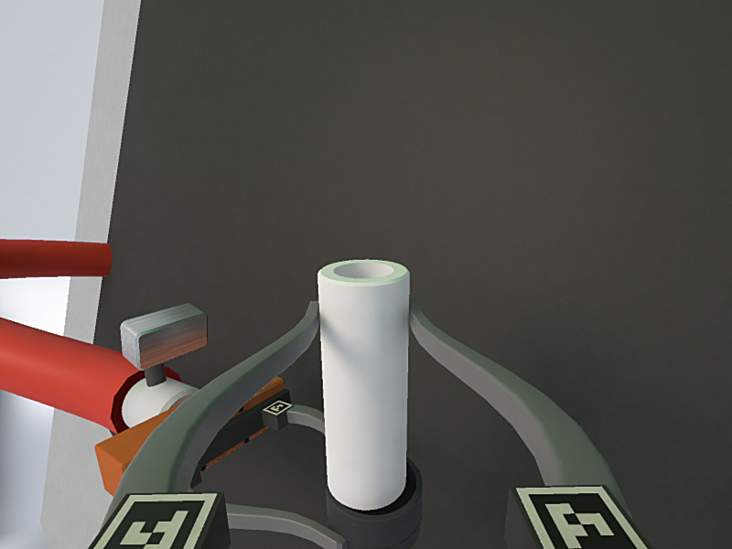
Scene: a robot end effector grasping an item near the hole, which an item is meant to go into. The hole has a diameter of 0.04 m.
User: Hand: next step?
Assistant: Shift the item 3.4 mm right and 1.1 mm to the near side. Then slide it straight in.
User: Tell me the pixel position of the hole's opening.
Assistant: (374, 479)
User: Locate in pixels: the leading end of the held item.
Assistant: (366, 477)
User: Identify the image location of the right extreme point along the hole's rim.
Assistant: (416, 479)
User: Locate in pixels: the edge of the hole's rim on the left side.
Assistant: (331, 479)
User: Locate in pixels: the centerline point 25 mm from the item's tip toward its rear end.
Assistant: (366, 432)
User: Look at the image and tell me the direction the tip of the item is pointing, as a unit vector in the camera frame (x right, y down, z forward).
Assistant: [0.01, 0.96, 0.28]
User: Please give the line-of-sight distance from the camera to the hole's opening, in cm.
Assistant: 21.4 cm
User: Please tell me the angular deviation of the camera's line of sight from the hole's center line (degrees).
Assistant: 47
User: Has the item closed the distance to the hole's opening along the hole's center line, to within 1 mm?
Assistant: Yes
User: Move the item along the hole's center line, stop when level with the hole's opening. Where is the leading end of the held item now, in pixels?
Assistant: (366, 477)
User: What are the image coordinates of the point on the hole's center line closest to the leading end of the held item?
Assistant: (374, 479)
